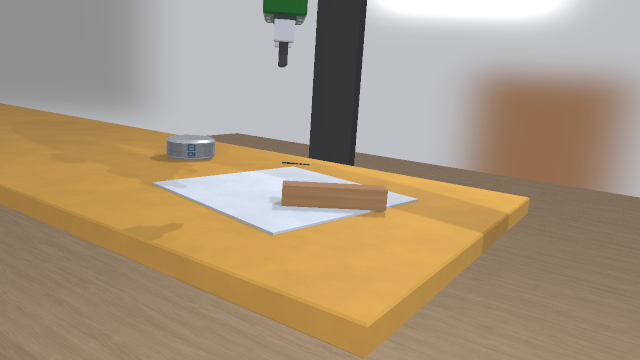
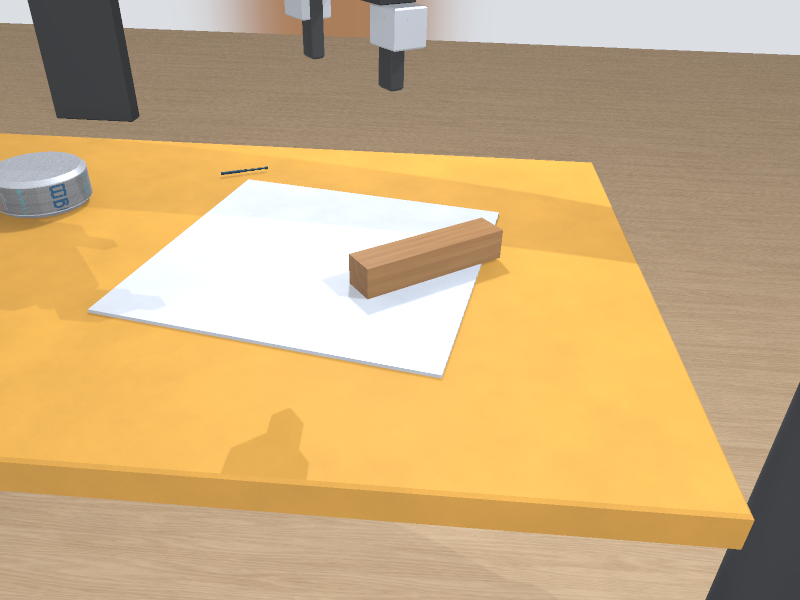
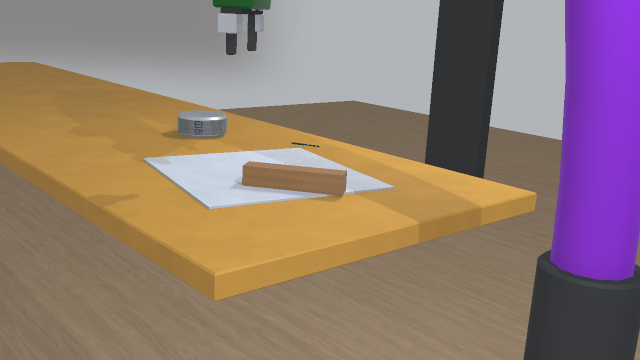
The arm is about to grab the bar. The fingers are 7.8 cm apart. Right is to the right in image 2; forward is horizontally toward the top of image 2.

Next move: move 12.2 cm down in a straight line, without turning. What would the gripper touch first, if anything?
Nothing
